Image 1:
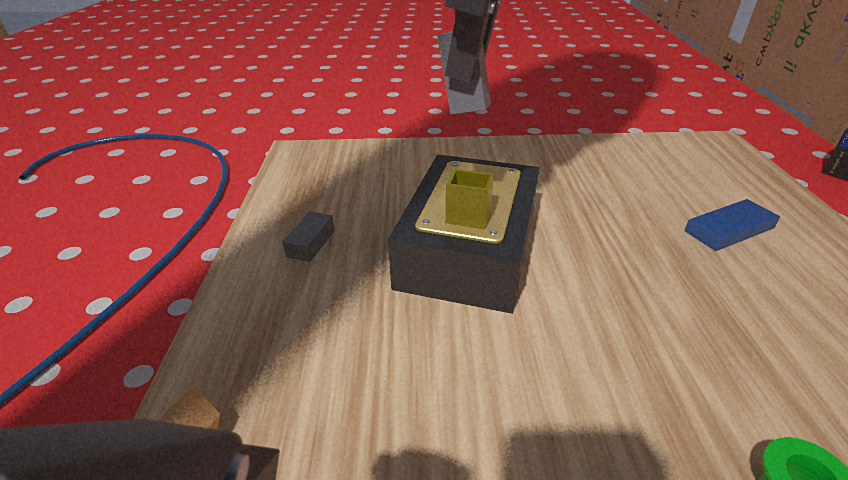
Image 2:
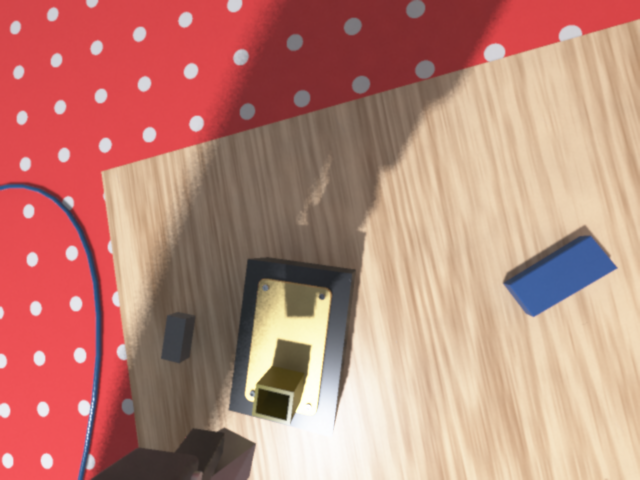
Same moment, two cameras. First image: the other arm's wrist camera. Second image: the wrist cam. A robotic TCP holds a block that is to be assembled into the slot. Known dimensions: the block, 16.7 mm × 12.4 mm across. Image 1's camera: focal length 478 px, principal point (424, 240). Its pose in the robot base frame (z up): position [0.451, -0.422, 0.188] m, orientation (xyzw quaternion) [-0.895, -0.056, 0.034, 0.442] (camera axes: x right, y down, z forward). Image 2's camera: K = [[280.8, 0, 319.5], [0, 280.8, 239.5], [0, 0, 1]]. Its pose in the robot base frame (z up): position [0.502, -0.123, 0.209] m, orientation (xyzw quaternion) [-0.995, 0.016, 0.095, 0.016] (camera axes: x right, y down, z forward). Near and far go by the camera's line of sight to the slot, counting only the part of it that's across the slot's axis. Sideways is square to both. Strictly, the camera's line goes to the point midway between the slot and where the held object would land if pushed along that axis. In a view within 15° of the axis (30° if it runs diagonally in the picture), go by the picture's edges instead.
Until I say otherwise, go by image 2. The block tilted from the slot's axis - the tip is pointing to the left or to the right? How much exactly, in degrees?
16° right
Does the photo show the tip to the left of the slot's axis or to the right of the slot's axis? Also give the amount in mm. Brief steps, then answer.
Tip at (236, 451), slot at (272, 404)
Gap along the axis ≈ 37.1 mm
Pushed straight in, it lands at (269, 402)
Its miss has a component of 3.3 px to the left
Scale that way ≈ 1.9 px/mm
Offset = 3.3 / 1.9 = 1.7 mm
=> 1.7 mm left
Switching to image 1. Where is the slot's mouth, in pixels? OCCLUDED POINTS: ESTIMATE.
(470, 179)
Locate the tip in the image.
(471, 109)
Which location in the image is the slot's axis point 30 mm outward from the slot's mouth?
(473, 124)
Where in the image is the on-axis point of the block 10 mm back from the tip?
(467, 87)
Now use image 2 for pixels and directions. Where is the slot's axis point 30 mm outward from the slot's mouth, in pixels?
(247, 442)
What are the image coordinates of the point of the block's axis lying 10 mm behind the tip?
(219, 463)
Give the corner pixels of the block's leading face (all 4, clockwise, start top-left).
(224, 426), (256, 443), (249, 477), (217, 458)
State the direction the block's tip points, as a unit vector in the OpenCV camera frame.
[0.39, 0.21, 0.90]
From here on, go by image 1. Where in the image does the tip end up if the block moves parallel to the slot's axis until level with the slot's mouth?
(467, 178)
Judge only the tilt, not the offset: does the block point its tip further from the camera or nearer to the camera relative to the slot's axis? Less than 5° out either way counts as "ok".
Nearer
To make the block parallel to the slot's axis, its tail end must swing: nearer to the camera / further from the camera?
Nearer
